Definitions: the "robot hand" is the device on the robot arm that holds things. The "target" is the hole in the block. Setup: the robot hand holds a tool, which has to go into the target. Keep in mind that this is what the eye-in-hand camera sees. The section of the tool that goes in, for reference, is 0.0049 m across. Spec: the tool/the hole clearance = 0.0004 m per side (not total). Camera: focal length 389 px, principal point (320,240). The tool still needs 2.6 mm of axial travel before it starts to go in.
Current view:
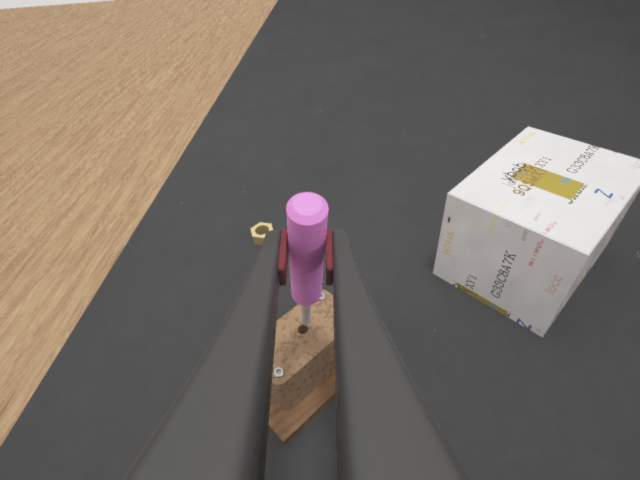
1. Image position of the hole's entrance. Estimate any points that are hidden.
(302,329)

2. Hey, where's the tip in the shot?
(306,325)

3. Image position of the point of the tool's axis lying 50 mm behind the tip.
(306,278)

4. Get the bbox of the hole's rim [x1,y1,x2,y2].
[297, 324, 308, 334]

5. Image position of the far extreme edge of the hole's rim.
(302,324)

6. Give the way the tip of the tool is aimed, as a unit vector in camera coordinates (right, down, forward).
[-0.03, 0.55, 0.83]

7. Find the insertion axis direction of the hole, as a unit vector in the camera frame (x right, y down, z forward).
[0.08, 0.72, 0.69]

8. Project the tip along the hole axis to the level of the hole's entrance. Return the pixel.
(306,328)

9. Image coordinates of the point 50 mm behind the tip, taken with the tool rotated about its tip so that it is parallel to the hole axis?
(293,256)

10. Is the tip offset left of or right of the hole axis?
Right

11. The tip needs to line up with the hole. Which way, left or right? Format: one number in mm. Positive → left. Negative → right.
1.9

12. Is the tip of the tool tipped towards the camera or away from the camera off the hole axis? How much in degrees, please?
Away, 14 deg

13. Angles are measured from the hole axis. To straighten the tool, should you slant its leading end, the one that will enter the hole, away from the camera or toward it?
toward
